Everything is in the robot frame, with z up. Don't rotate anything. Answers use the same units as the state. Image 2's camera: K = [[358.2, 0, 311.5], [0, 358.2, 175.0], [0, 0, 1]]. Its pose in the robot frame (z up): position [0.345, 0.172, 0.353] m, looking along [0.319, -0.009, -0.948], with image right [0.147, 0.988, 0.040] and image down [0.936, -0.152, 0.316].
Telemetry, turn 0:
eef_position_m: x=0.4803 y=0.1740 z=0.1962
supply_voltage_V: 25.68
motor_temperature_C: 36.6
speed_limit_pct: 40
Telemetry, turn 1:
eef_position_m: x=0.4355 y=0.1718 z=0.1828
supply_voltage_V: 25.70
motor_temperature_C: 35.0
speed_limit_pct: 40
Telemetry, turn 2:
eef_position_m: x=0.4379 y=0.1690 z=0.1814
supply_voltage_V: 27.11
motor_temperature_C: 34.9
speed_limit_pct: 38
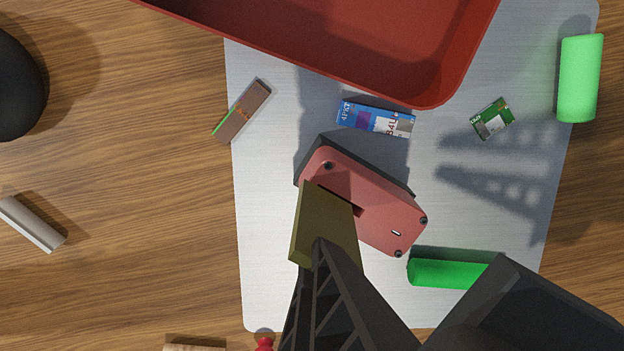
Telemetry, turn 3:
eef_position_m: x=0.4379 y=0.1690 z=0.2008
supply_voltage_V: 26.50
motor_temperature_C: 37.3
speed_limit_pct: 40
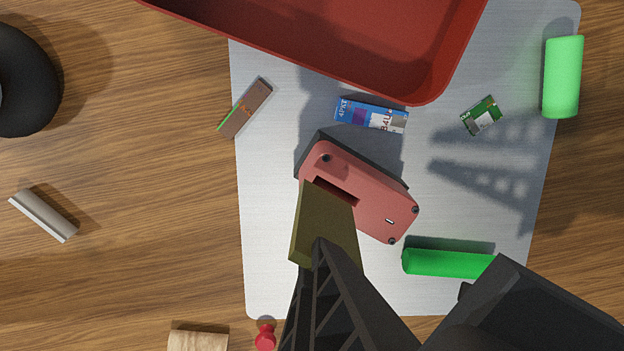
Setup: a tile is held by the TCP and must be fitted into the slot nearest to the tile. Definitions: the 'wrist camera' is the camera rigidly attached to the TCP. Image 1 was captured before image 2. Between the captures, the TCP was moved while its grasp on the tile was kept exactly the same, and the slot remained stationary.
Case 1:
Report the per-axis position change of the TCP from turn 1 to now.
x=0.0024 y=-0.0028 z=0.0180
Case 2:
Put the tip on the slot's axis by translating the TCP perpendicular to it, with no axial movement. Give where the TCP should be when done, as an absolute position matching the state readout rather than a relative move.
x=0.4449 y=0.1779 z=0.2008
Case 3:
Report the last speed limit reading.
40%
